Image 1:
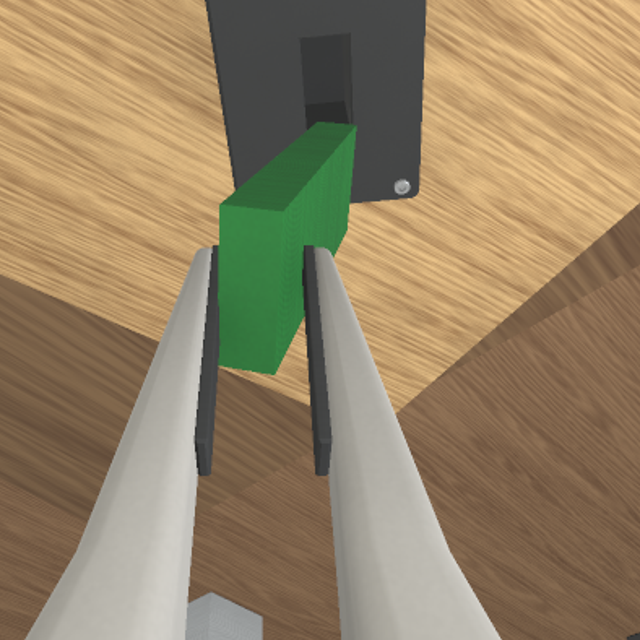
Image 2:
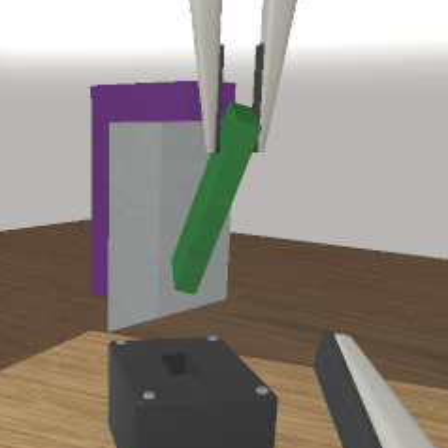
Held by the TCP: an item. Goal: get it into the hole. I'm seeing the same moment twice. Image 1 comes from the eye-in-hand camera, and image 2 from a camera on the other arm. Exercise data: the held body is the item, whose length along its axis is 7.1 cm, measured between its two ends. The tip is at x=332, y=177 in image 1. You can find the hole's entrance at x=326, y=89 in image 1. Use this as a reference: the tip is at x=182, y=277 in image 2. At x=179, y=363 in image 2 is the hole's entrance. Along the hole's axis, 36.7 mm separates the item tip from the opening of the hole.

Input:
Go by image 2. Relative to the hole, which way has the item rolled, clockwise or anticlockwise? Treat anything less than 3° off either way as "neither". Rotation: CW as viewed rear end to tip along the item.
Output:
clockwise
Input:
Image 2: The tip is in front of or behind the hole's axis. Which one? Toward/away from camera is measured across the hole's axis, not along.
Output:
behind
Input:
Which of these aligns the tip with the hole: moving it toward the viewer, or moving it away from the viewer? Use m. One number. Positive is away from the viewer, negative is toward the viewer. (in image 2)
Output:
-0.0053
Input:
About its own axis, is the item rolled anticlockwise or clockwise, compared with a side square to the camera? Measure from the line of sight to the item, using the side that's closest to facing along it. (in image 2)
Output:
anticlockwise
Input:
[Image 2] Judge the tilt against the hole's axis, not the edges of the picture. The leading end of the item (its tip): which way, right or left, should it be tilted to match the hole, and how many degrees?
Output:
Right, 17°
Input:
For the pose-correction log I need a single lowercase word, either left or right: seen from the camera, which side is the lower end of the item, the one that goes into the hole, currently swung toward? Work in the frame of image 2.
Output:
left
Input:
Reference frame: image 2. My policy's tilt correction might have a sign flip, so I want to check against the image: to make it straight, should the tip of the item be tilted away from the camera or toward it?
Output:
The tip should be tilted toward the camera.
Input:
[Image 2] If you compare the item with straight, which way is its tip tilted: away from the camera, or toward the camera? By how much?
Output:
Away from the camera, 16 degrees
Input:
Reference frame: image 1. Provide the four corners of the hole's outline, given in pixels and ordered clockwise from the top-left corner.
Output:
x=299, y=40, x=348, y=35, x=351, y=135, x=307, y=139
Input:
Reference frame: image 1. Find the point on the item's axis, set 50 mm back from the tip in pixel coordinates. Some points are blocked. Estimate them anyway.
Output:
x=283, y=245
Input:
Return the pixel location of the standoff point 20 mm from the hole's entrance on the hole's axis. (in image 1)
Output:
x=332, y=124
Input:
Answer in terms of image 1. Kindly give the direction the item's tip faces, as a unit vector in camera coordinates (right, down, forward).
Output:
[0.26, -0.35, 0.90]
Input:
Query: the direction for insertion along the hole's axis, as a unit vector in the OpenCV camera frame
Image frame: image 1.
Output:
[0.00, -0.63, 0.78]
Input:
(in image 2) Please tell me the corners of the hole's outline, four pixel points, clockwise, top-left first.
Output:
x=158, y=353, x=186, y=352, x=202, y=373, x=172, y=374
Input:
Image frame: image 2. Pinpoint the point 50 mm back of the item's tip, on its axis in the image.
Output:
x=224, y=167
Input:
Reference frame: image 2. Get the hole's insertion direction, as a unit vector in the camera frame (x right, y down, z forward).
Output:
[0.01, 0.95, 0.31]
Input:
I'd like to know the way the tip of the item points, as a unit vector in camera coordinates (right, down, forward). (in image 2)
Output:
[-0.25, 0.79, 0.56]
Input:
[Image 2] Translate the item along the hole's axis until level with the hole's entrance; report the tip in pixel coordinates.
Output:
x=180, y=359
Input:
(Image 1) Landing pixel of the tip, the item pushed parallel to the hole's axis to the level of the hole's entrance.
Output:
x=322, y=107
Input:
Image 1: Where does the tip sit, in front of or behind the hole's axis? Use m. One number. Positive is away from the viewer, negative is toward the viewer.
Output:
0.0049
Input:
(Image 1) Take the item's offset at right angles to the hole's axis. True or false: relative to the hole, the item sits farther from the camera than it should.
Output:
True
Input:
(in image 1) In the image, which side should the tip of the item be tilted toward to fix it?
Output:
Left
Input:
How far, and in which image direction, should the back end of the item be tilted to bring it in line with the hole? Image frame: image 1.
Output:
11° to the right
